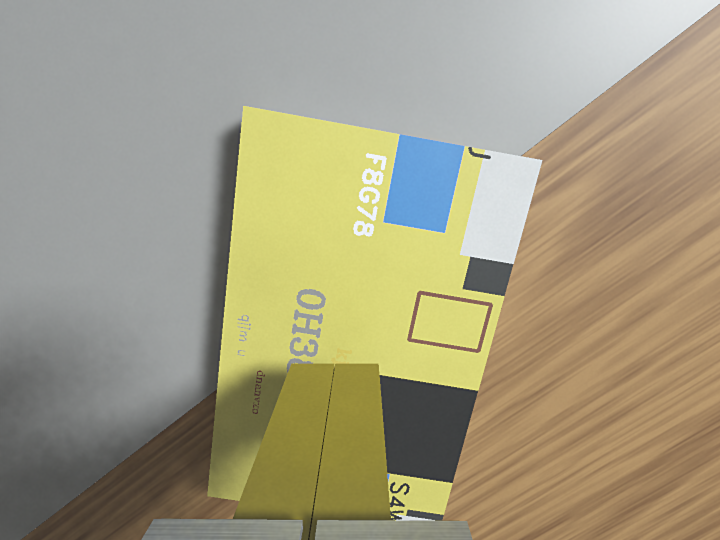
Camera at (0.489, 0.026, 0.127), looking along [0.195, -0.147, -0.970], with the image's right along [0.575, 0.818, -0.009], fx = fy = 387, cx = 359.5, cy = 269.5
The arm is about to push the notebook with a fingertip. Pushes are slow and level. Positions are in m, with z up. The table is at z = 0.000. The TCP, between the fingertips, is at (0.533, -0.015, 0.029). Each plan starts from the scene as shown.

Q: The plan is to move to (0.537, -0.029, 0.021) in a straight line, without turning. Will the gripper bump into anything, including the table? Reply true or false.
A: false

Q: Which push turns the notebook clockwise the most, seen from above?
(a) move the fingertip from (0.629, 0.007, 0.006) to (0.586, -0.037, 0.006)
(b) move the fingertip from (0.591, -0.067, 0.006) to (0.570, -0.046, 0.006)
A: (a)

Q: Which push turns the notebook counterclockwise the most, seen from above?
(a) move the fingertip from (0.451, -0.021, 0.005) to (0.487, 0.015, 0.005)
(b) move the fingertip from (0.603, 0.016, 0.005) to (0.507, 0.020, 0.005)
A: (b)
